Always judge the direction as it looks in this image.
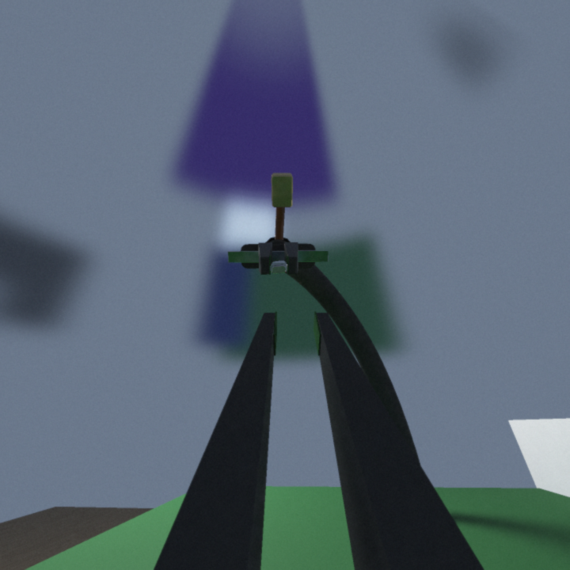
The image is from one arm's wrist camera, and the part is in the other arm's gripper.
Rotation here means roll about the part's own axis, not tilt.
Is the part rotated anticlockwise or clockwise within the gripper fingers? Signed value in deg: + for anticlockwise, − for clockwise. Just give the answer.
6
